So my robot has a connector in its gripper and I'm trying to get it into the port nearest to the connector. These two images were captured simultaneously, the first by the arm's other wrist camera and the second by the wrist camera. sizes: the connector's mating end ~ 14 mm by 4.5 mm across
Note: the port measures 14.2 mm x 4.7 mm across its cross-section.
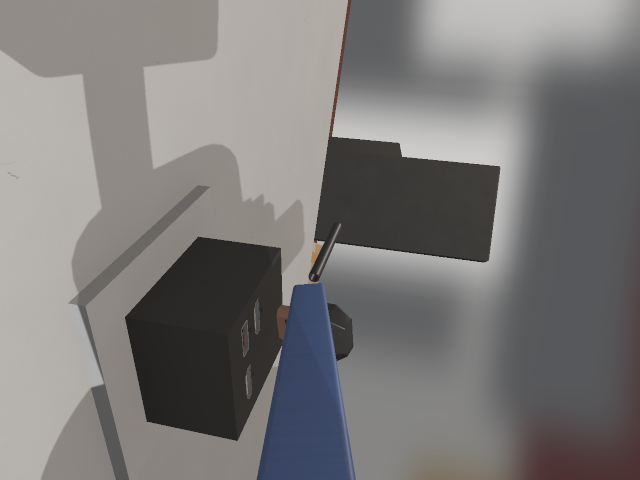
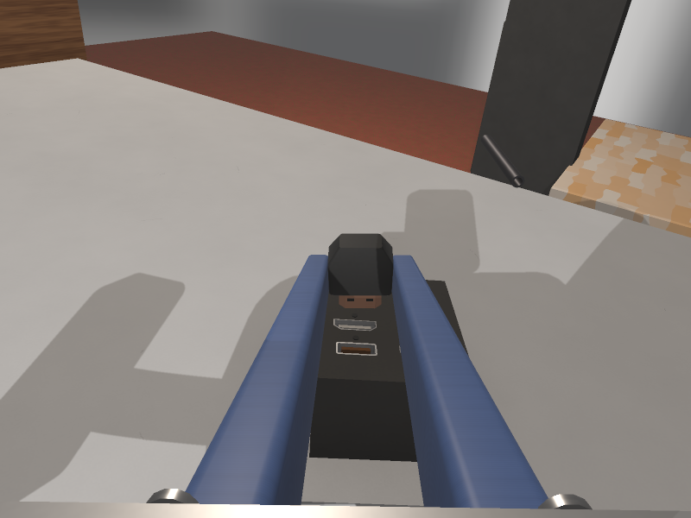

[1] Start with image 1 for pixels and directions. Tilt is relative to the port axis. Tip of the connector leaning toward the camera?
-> No
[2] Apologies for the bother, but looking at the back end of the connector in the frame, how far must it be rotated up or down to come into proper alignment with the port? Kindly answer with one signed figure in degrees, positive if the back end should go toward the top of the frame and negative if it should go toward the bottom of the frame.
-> +2°
